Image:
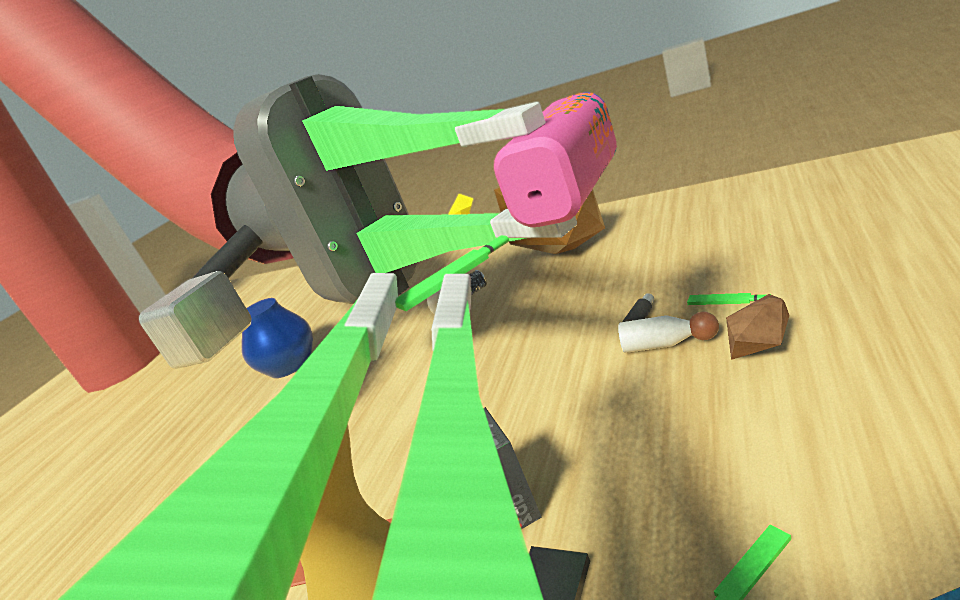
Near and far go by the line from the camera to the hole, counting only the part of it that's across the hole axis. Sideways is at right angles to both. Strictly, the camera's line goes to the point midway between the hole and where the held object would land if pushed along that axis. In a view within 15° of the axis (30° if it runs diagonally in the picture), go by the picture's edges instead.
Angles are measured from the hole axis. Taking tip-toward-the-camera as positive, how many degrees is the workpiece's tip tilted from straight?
24.6 degrees
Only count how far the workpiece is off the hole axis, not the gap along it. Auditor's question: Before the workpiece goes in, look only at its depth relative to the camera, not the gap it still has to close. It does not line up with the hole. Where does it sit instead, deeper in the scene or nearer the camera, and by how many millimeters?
Deeper in the scene, 12 mm
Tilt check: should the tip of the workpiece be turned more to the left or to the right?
left
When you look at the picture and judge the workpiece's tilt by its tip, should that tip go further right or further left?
The tip should go further left.
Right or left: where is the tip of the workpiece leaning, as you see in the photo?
right
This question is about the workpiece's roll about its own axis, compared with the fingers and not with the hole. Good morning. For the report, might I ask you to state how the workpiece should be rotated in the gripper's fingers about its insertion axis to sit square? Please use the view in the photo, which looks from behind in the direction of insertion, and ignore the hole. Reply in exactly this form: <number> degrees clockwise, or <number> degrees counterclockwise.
28.2 degrees clockwise
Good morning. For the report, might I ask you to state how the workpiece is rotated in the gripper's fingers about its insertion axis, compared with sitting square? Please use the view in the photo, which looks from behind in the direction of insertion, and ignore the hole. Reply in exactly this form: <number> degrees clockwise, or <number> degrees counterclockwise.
28.2 degrees counterclockwise
